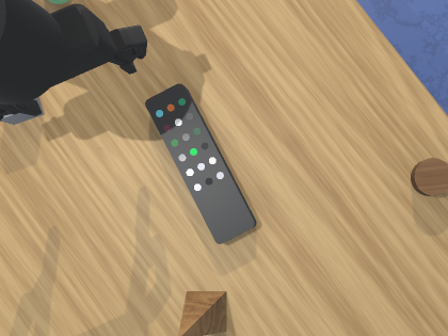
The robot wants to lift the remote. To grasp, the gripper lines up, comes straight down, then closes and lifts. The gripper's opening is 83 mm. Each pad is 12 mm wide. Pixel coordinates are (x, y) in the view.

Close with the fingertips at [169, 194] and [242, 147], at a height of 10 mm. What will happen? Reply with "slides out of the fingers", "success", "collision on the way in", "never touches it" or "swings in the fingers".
success
